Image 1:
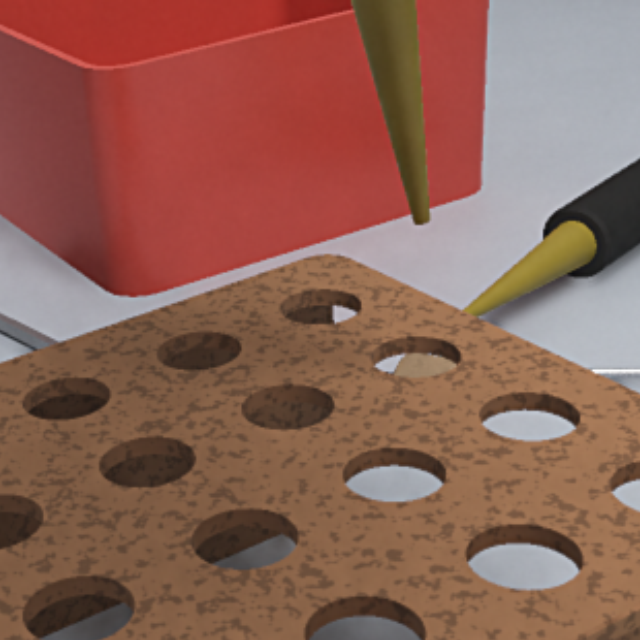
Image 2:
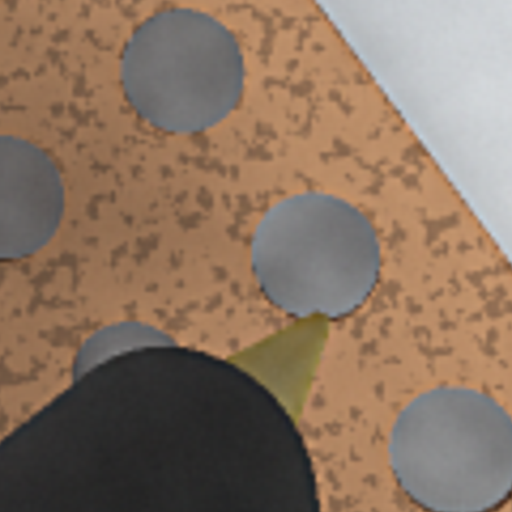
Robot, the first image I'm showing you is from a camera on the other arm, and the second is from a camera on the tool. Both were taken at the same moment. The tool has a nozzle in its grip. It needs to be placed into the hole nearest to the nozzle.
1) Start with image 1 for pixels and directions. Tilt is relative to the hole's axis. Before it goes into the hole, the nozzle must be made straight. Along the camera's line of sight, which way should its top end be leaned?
Away from the camera

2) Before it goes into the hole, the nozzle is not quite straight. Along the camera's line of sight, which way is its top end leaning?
Toward the camera

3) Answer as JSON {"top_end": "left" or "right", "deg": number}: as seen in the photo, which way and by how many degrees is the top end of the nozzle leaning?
{"top_end": "left", "deg": 10}

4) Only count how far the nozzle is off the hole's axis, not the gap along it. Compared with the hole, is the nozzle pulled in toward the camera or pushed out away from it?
Pulled in

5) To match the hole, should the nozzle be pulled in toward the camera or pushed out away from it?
Pushed out

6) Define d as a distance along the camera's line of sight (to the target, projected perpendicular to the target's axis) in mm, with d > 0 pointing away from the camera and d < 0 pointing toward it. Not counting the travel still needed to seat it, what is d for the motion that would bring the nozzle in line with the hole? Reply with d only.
3.5
